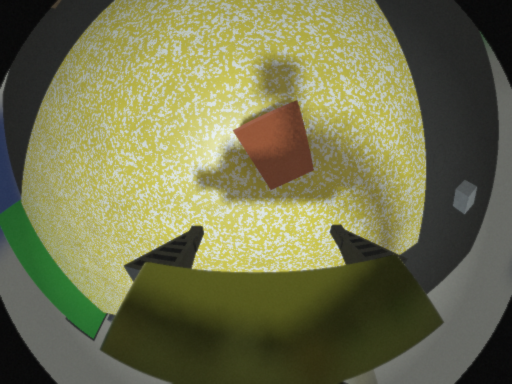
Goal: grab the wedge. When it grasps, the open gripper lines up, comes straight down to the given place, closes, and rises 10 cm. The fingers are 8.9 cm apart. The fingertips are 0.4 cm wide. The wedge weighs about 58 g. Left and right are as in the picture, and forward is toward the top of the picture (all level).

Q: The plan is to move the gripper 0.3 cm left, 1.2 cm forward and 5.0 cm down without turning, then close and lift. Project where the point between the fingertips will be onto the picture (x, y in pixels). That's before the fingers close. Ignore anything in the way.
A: [261, 186]

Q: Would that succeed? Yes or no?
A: No

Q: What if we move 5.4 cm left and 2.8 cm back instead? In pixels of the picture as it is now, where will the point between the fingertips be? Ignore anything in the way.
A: [198, 258]

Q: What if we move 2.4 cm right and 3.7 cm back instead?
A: [296, 265]

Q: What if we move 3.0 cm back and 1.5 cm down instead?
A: [266, 248]
